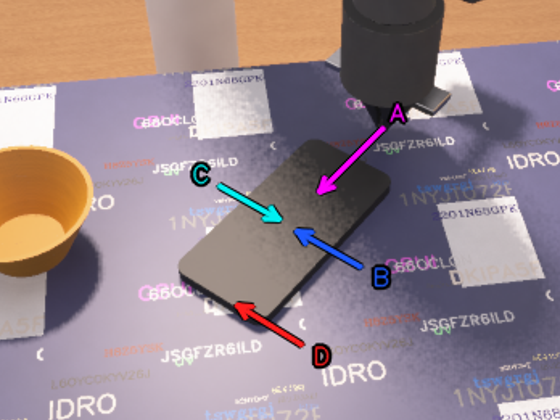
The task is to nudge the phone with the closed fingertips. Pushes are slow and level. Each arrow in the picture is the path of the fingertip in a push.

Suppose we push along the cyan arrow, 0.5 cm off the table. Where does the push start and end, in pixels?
From (219, 186) to (279, 219)

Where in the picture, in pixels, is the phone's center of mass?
(288, 225)

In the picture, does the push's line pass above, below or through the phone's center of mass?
Through it

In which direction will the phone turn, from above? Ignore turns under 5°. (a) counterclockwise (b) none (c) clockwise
b
